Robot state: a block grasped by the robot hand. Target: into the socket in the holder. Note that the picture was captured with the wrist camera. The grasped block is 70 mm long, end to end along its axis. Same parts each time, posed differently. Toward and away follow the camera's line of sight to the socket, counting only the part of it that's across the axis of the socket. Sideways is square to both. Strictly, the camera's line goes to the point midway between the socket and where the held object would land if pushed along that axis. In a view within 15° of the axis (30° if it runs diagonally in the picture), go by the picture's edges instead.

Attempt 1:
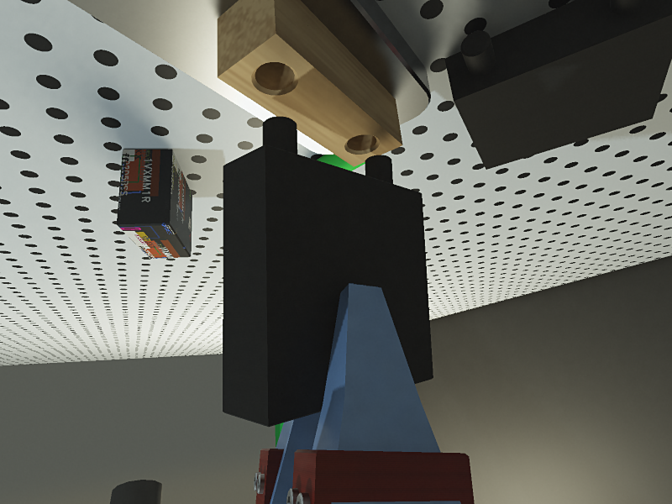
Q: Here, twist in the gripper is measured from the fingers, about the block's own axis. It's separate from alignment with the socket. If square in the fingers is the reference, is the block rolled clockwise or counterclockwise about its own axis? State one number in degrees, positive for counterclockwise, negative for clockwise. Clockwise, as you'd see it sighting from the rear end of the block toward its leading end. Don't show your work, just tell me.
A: -27
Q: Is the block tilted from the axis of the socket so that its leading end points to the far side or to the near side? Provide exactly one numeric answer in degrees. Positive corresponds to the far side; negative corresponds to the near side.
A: -10
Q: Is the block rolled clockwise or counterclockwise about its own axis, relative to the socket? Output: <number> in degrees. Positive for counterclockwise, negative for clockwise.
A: +9
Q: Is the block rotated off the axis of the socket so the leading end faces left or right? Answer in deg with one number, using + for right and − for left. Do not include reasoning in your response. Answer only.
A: +4
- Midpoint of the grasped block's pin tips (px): (334, 143)
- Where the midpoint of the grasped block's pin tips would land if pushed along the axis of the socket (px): (333, 124)

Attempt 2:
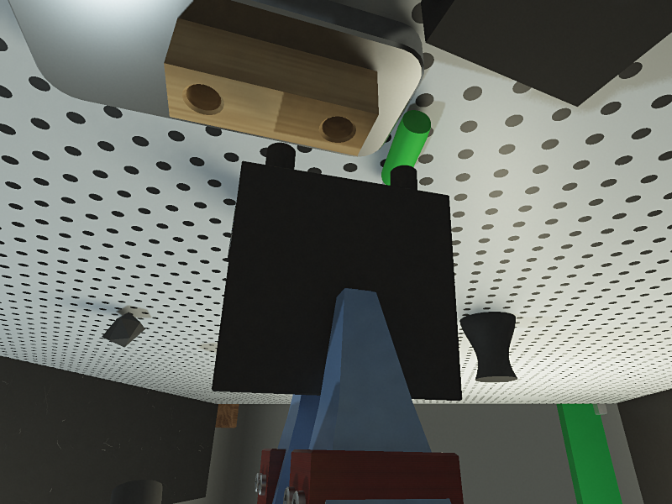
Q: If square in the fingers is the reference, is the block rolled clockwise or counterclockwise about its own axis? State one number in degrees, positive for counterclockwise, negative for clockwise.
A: +2
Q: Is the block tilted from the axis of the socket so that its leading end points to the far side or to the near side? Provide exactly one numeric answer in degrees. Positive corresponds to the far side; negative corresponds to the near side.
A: -7
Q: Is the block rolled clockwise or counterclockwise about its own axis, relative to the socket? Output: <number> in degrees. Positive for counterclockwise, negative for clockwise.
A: +1
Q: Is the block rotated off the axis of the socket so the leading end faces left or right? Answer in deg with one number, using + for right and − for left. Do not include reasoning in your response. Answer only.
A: 0
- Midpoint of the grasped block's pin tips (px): (344, 160)
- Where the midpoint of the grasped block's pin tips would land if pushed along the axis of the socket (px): (344, 143)

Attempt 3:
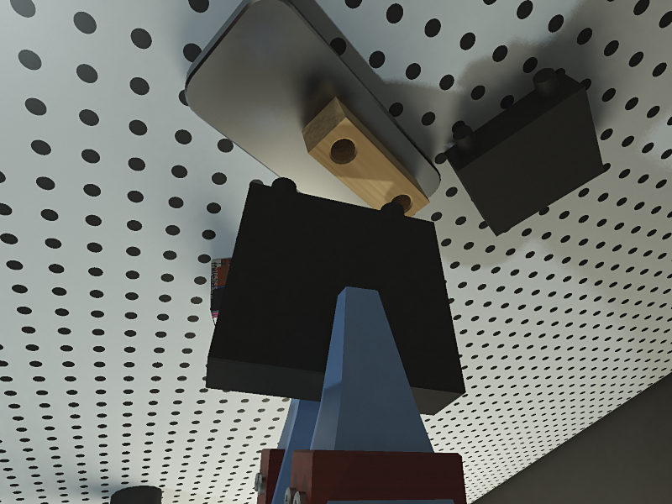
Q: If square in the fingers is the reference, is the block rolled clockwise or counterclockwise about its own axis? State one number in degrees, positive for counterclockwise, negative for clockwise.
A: +2
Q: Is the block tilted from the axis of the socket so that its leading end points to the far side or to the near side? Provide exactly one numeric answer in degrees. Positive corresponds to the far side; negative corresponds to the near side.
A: -1
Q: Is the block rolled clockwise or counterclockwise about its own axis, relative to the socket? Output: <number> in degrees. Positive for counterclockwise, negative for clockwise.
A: +33
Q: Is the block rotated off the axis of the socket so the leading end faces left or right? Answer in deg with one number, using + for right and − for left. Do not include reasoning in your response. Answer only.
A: +14
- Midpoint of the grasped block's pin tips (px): (339, 198)
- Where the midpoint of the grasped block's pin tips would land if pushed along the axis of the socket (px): (328, 166)

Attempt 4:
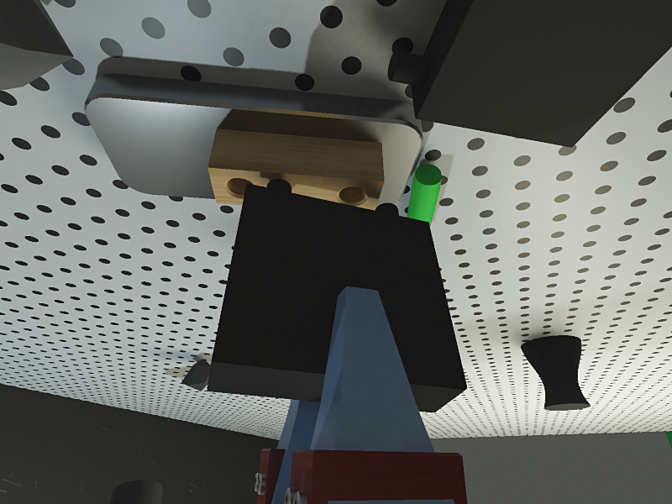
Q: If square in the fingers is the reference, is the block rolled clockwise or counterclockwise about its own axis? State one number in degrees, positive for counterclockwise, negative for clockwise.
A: 0
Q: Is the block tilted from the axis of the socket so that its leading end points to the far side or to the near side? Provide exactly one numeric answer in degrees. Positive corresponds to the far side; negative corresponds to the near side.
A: +10
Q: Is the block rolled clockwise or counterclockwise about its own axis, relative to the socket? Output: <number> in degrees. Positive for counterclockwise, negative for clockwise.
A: -11
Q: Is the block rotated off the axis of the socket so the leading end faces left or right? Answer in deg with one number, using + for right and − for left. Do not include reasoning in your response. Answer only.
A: -1
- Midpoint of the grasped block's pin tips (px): (334, 199)
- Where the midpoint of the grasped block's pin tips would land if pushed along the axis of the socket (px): (334, 195)

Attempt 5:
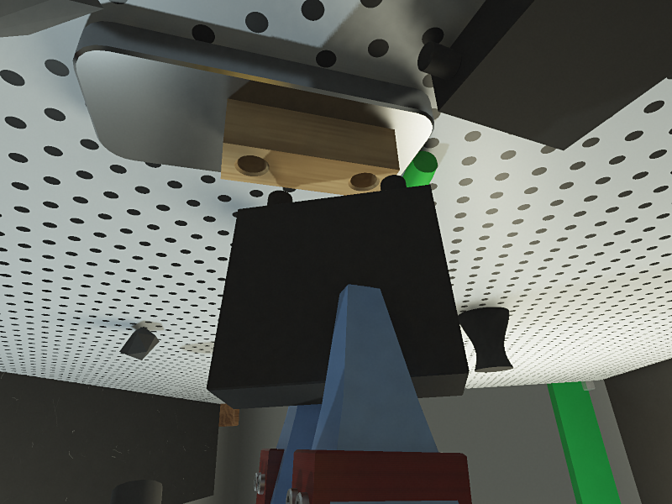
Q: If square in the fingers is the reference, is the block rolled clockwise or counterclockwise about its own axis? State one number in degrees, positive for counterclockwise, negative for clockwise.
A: +27
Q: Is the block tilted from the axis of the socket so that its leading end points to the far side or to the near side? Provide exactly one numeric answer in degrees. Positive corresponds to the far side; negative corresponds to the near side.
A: +11
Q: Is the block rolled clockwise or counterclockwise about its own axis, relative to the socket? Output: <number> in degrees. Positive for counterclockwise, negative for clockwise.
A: +26
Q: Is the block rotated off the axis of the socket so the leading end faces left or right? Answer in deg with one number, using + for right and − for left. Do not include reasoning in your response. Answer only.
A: +2
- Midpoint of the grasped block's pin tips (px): (335, 190)
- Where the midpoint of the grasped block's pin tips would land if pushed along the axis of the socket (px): (335, 178)

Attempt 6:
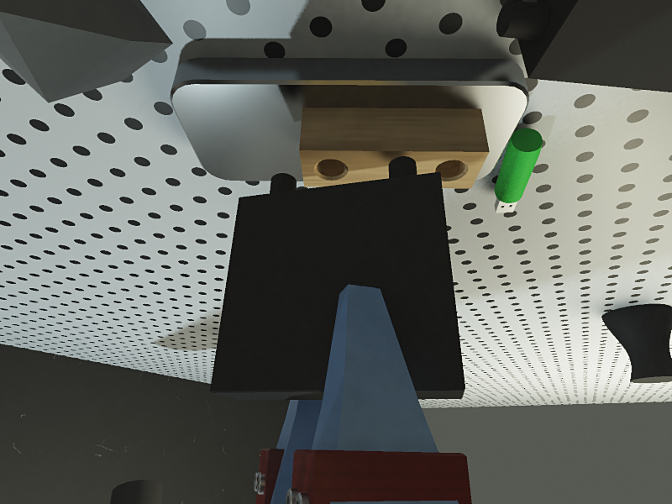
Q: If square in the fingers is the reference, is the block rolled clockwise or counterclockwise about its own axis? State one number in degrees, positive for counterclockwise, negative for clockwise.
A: +30
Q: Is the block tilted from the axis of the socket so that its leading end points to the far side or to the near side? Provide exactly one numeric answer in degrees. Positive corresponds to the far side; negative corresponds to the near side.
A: 0
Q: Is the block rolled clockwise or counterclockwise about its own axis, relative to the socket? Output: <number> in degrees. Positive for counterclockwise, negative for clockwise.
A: +13
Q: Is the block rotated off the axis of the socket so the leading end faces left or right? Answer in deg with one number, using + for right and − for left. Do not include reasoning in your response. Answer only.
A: 0
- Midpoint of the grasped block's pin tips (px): (341, 172)
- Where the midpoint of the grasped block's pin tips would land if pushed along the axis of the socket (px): (341, 166)

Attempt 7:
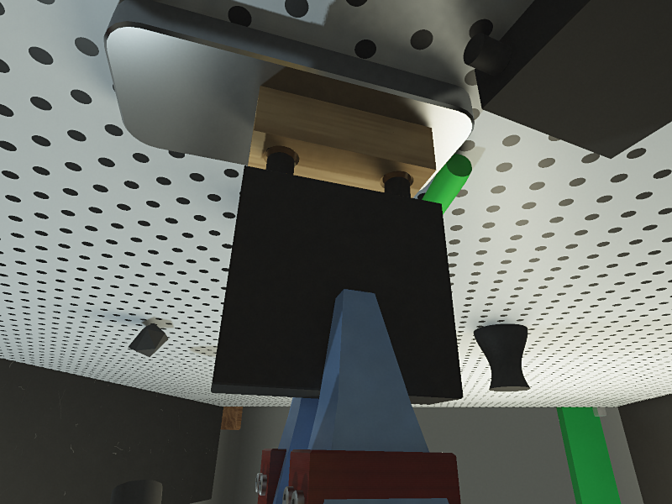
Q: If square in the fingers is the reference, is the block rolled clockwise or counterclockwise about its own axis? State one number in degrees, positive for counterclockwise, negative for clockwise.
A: 0
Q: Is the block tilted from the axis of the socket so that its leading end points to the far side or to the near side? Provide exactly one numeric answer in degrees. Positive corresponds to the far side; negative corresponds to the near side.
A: 0
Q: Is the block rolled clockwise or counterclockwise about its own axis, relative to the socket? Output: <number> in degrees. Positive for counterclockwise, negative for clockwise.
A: 0
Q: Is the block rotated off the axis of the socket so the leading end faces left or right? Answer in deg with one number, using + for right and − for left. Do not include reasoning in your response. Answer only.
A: 0
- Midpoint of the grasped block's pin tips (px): (341, 172)
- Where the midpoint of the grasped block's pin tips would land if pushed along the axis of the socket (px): (341, 170)

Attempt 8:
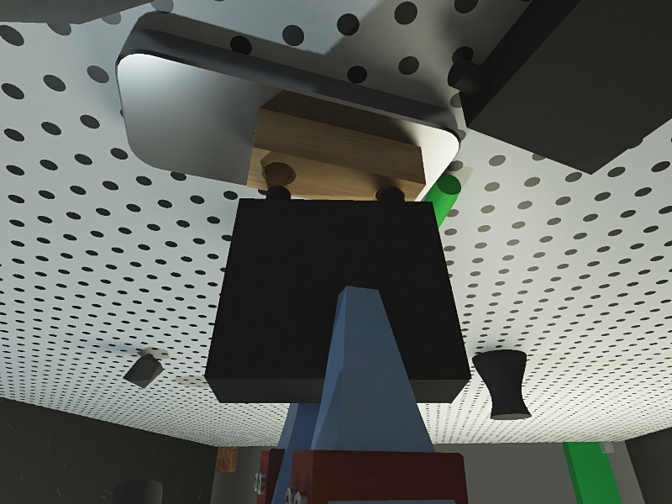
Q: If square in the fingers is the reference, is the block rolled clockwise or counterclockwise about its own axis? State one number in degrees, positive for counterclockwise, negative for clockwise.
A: +15
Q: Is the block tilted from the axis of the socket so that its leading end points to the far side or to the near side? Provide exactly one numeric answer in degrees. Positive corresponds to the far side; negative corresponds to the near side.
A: +7
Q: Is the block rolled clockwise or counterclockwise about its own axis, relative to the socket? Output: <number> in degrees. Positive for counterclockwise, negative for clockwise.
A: +15
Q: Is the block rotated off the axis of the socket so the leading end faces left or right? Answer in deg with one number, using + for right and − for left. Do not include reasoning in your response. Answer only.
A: -1
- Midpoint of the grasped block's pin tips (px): (335, 194)
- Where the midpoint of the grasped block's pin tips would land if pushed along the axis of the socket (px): (335, 192)
